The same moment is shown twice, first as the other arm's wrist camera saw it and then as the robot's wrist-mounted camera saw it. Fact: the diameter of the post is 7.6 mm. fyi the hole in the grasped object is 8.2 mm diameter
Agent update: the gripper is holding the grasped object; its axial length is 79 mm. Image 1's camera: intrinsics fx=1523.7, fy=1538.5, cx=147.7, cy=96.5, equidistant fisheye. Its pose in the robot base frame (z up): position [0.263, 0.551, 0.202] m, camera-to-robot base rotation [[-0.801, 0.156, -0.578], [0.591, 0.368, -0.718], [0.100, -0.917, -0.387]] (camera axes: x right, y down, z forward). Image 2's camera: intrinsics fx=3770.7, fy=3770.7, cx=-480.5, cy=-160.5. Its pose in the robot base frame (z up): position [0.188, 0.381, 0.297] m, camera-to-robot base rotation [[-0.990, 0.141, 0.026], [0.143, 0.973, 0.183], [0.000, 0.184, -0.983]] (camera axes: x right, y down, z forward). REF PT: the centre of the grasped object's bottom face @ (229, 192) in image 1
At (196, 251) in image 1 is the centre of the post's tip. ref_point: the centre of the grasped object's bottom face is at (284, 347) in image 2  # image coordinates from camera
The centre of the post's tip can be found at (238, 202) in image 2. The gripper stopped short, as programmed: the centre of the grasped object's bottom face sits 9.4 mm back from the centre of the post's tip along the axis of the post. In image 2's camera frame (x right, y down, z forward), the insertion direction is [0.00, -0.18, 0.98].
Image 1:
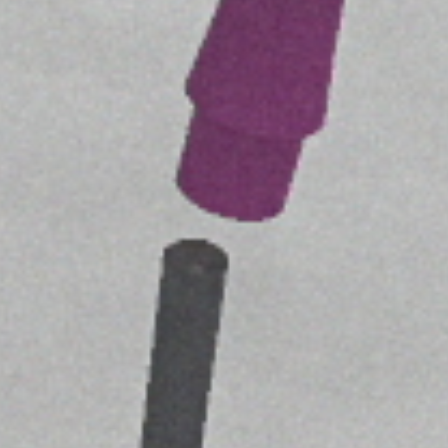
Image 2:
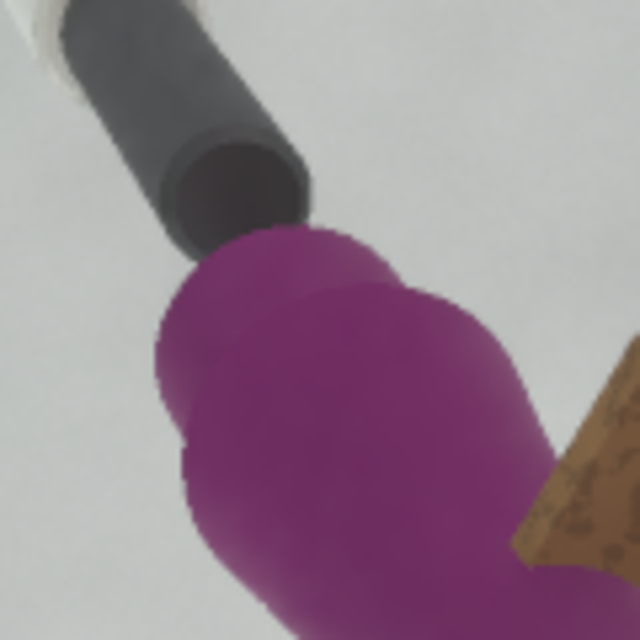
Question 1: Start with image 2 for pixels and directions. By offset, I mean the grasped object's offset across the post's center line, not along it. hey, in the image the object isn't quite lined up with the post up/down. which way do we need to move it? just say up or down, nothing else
up
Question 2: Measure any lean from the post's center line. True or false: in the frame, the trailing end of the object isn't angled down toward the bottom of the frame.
False
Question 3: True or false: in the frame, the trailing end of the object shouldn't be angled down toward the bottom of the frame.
True
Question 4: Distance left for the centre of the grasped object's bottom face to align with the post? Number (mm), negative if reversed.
0.5
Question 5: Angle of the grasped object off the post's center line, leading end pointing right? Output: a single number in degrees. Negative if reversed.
-5
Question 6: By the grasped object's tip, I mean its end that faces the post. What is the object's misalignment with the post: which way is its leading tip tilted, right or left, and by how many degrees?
Left, 5 degrees
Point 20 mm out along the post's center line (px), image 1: (217, 88)
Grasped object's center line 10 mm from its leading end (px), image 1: (252, 111)
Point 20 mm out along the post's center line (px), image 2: (324, 330)
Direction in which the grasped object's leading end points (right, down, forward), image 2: [-0.09, -0.27, 0.96]
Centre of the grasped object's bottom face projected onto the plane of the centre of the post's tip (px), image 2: (245, 286)
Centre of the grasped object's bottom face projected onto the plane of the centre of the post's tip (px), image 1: (219, 268)
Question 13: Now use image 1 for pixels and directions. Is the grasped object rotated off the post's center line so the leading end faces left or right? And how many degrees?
7° left
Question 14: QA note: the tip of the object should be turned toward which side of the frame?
Right
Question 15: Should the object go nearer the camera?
No
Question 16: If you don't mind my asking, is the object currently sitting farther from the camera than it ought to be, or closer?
closer
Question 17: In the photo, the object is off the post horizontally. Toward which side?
The right side
